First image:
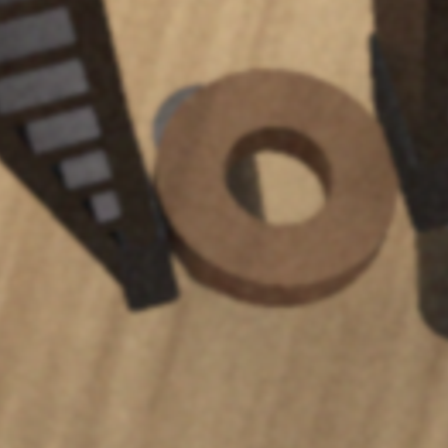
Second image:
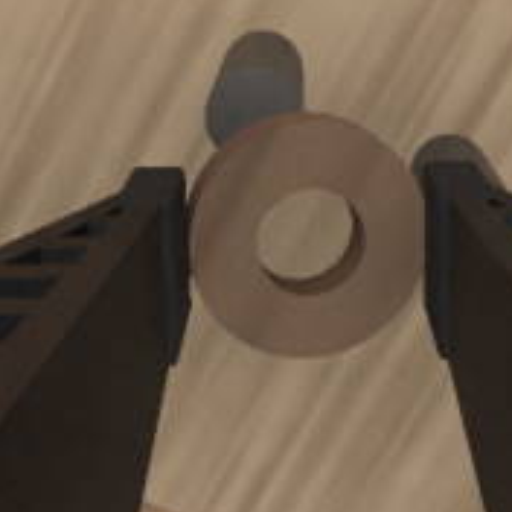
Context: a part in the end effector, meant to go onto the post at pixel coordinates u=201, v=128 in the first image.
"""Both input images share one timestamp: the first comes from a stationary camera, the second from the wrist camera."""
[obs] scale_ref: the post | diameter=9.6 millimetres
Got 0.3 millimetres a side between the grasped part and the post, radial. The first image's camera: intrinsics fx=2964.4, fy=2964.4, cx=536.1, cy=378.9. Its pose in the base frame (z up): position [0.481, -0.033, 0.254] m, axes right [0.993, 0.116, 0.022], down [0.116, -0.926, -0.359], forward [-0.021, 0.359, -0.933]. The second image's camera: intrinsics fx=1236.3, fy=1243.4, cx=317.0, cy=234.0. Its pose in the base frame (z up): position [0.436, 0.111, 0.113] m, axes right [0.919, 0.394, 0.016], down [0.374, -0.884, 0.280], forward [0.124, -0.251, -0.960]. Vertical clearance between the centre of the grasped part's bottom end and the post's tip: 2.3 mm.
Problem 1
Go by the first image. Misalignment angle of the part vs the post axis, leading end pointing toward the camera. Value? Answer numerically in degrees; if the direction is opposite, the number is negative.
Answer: 1

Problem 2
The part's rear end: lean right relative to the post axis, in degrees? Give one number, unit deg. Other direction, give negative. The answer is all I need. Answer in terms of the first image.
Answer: 11

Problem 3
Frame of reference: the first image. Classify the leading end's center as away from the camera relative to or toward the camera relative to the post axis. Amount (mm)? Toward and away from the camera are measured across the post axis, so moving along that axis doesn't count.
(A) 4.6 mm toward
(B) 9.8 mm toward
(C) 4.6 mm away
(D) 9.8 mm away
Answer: B

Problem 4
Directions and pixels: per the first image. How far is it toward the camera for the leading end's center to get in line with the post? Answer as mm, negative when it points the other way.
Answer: -9.8

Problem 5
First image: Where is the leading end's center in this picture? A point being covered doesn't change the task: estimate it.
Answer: [271, 200]

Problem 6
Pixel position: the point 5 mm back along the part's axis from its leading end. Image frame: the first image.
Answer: [278, 176]

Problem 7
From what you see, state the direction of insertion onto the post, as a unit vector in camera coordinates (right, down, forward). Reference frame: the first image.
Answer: [-0.02, 0.36, 0.93]

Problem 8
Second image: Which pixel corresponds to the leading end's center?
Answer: [300, 227]

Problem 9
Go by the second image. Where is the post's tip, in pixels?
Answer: [254, 117]

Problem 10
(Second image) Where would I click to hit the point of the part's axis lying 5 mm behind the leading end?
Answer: [310, 242]

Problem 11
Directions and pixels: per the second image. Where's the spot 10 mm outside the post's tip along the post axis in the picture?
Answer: [250, 139]

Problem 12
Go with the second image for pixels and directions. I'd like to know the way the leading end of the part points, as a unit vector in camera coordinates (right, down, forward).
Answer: [-0.21, -0.27, 0.94]

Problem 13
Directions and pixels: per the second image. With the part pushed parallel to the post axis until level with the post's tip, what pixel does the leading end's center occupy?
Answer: [300, 221]

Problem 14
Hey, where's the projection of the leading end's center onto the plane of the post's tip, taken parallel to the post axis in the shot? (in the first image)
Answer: [272, 210]
